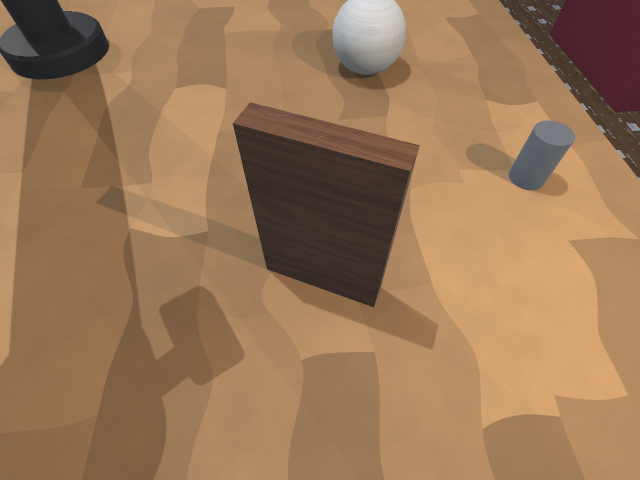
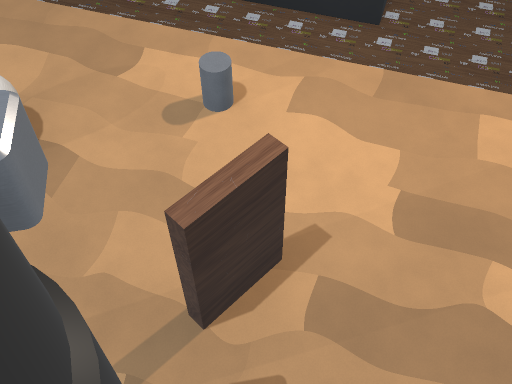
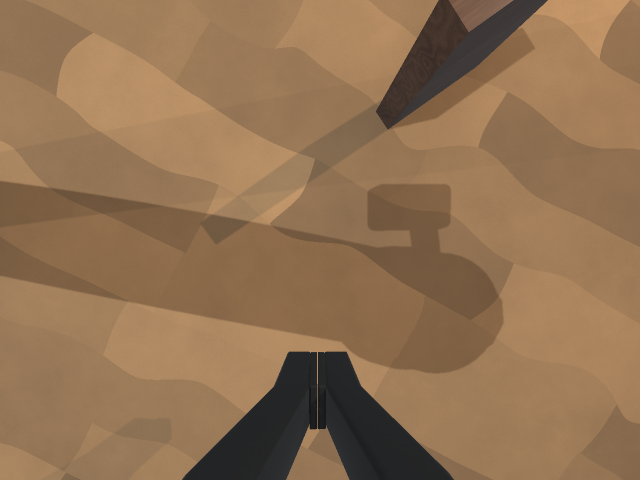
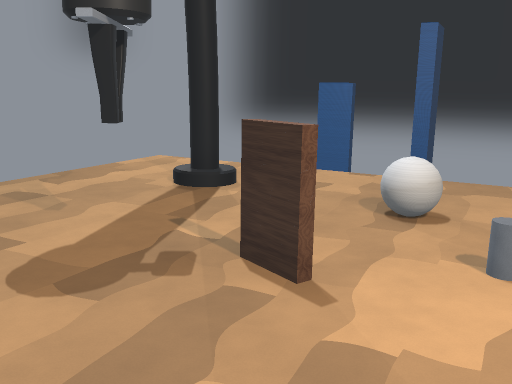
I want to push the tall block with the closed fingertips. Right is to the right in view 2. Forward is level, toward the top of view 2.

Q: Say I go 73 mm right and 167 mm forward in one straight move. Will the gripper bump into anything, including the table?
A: Yes.
